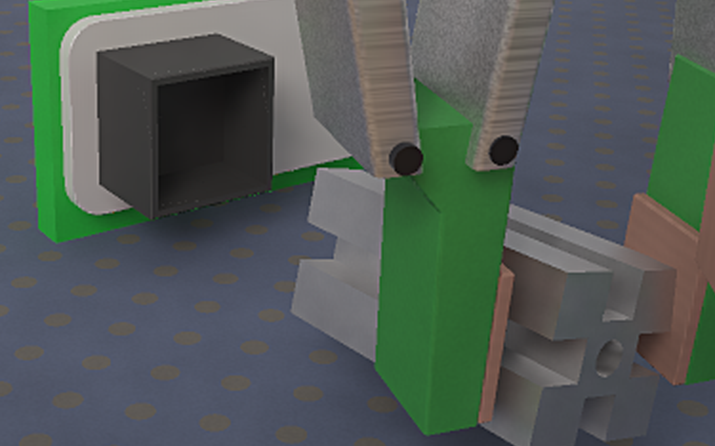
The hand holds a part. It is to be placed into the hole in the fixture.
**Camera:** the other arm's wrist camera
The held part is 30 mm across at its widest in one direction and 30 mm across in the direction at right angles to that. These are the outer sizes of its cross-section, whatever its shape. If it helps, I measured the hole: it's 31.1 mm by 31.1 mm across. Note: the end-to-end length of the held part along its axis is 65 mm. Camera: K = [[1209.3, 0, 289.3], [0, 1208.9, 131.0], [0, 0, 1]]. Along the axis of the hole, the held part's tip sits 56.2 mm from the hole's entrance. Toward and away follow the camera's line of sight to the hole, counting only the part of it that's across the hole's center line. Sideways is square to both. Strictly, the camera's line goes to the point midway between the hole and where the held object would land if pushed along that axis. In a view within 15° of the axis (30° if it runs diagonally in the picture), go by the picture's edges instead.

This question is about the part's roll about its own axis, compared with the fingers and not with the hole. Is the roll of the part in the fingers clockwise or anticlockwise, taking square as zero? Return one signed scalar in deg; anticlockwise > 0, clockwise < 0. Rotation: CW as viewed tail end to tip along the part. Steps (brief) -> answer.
Across its tip, its midline runs from x=348, y=309 to x=375, y=170
Square in the fingers, that would run from x=359, y=307 to x=363, y=171
So it's rolled about 12° clockwise
Final answer: -12

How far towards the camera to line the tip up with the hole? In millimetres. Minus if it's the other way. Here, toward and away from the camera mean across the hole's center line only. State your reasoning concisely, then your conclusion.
Tip at x=361, y=240, hole at x=214, y=137
Gap along the axis ≈ 56.2 mm
Pushed straight in, it lands at x=215, y=159
Its miss has a component of 11.3 px further from the camera
Scale that way ≈ 3.29 px/mm
Offset = 11.3 / 3.29 = 3.4 mm
Final answer: 3.4

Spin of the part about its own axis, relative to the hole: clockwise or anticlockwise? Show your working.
Across its tip, its midline runs from x=348, y=309 to x=375, y=170
Matched to the hole, that would run from x=360, y=307 to x=361, y=171
So it's rolled about 13° clockwise
Final answer: Clockwise

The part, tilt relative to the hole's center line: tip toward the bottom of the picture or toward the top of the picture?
Down

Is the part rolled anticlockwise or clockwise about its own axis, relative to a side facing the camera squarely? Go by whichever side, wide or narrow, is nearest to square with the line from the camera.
Anticlockwise

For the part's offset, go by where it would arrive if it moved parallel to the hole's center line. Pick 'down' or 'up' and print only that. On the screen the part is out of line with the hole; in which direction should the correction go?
up

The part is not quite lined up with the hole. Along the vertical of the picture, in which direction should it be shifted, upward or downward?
Upward

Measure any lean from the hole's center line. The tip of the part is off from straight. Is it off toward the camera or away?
away

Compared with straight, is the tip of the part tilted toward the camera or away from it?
The tip is tilted 2° away from the camera.

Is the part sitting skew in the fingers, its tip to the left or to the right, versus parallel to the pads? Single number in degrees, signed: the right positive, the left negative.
-14

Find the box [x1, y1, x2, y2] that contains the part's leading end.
[290, 167, 428, 312]

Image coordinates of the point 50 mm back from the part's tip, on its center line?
x=540, y=325

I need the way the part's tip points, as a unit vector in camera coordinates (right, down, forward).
[-0.58, -0.22, 0.79]

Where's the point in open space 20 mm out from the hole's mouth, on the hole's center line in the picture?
x=261, y=162

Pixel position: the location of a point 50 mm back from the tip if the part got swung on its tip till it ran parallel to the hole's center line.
x=540, y=341

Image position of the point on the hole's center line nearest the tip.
x=361, y=216
